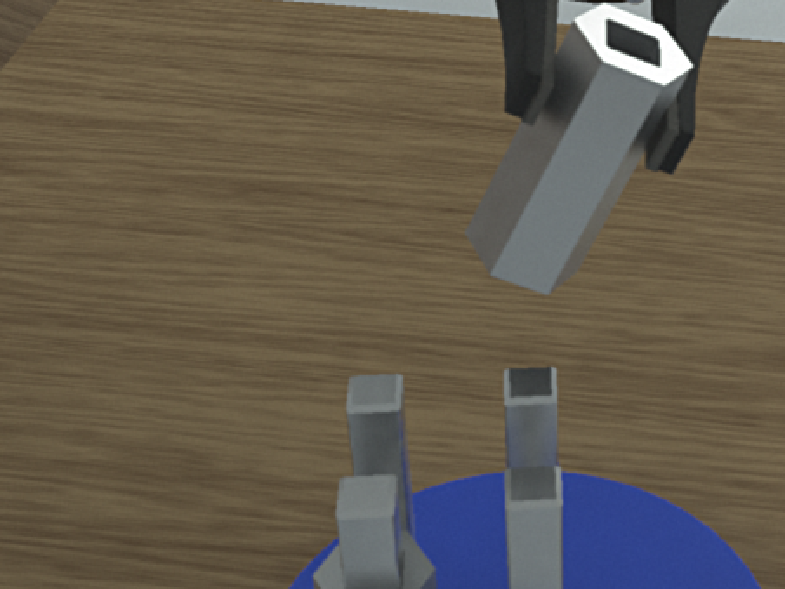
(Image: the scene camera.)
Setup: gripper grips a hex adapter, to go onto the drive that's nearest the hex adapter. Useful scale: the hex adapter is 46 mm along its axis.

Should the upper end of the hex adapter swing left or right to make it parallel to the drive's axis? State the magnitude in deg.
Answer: Left, 24°
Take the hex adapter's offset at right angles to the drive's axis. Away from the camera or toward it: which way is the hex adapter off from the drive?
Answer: away
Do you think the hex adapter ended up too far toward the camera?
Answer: No
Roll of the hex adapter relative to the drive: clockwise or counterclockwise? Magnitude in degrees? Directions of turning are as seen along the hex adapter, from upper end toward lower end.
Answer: Clockwise, 4°
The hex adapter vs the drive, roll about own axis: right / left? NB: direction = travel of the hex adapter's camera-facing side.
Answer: Left
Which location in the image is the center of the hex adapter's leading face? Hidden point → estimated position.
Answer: (520, 253)
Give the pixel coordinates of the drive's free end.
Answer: (530, 382)
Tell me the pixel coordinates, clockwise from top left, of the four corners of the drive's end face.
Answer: (508, 368), (551, 366), (553, 396), (508, 398)
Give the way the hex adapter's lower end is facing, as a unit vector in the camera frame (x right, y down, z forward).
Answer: [-0.44, 0.78, 0.45]
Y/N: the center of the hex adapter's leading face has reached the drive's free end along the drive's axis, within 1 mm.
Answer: No
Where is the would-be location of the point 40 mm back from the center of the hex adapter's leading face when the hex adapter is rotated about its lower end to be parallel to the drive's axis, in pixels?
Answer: (514, 57)
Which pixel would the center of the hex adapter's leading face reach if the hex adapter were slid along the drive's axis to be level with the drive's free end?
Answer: (524, 373)
